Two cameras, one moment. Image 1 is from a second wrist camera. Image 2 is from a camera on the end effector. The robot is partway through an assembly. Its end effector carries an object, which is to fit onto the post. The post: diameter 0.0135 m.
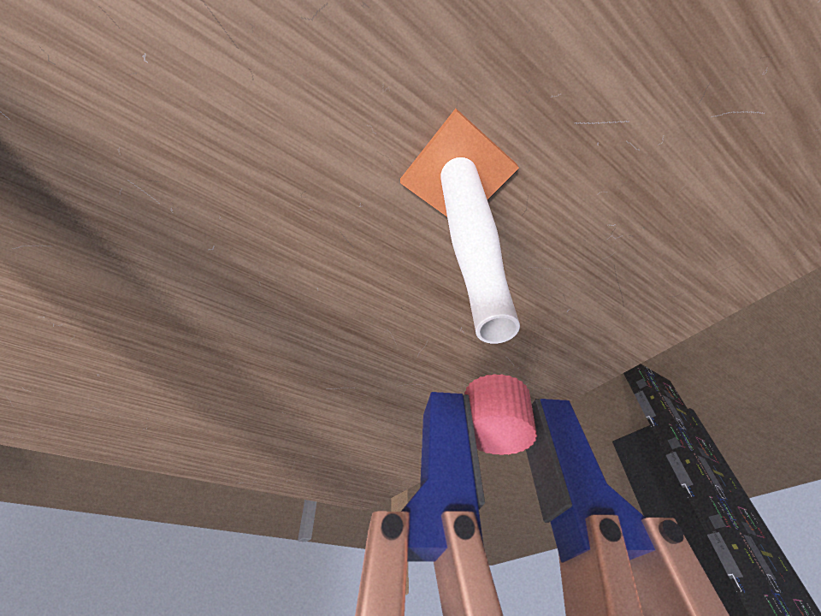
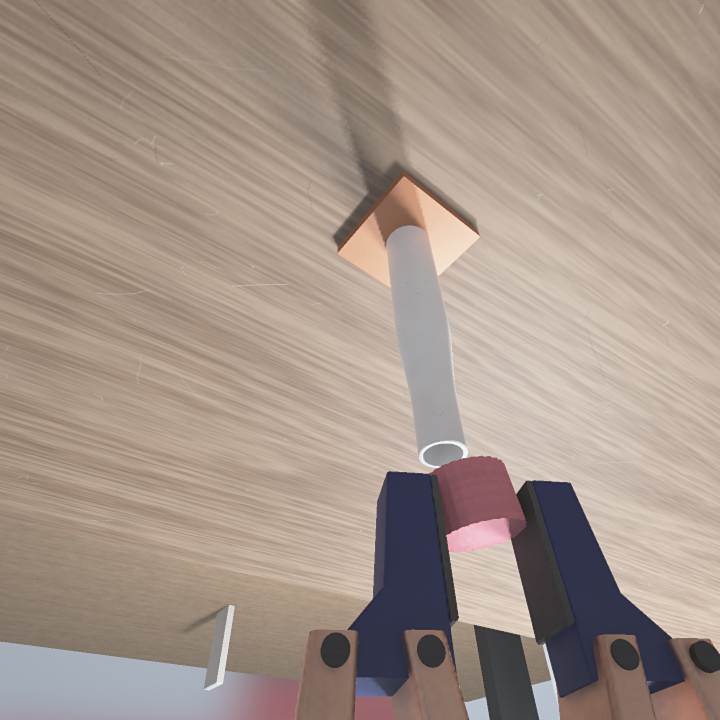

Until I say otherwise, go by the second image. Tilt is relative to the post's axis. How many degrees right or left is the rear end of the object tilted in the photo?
6° right.
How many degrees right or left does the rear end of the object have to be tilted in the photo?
6° left.
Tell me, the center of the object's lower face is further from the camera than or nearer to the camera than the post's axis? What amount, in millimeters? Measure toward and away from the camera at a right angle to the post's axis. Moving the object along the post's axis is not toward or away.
nearer, 12.8 mm
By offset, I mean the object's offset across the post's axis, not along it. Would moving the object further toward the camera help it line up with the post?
No
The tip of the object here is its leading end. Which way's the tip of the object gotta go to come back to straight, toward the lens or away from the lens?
Away
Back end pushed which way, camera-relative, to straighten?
Toward the camera.
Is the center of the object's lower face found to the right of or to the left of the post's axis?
right
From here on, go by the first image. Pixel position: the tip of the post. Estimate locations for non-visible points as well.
(497,330)
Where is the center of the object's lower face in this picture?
(496,395)
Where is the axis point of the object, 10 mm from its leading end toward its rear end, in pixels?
(498,423)
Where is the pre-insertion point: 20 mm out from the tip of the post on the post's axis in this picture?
(511,385)
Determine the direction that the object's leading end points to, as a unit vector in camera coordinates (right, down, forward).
[0.12, -0.63, 0.77]
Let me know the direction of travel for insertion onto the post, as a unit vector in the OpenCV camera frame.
[-0.02, -0.71, 0.71]
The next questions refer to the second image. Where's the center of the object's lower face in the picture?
(463,476)
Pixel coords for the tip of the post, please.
(443,455)
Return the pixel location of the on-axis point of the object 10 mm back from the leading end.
(476,518)
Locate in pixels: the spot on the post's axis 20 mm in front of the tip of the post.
(454,524)
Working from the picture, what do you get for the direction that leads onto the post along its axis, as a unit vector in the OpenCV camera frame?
[-0.02, -0.71, 0.71]
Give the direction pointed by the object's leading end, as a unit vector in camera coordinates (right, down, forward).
[-0.16, -0.77, 0.62]
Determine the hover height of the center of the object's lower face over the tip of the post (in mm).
14.8 mm
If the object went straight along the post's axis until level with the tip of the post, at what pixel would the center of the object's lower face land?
(453,425)
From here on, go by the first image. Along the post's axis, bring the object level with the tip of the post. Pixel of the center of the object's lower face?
(488,356)
